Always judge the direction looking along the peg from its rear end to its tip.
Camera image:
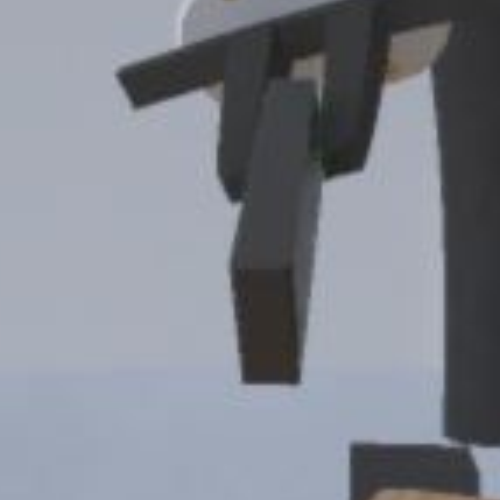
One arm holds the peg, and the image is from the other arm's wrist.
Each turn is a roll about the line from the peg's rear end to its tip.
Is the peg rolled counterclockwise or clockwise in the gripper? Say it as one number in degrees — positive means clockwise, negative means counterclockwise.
-16
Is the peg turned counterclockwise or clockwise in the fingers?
Counterclockwise
